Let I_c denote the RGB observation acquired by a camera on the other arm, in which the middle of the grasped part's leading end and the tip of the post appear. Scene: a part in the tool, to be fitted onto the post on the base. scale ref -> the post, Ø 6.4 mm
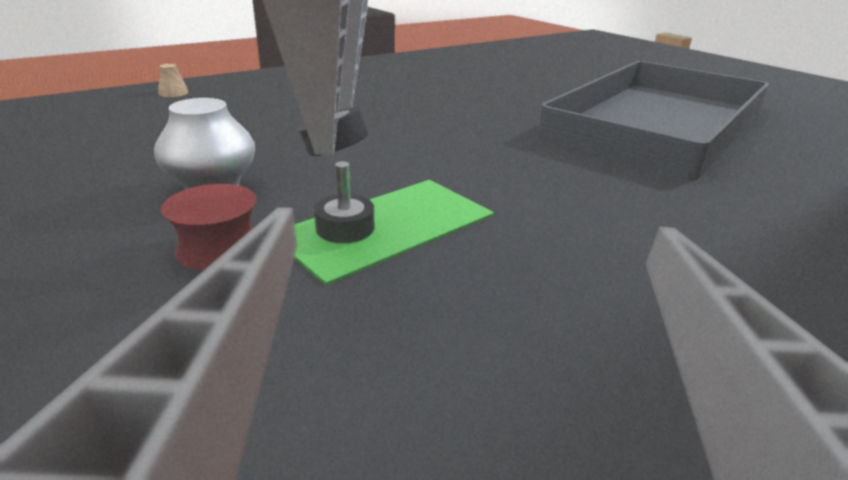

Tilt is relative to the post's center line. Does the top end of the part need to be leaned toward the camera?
Yes

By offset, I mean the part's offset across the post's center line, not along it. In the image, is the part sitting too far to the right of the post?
No

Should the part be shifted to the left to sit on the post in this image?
No

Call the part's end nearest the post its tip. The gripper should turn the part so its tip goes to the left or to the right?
So the tip goes to the left.
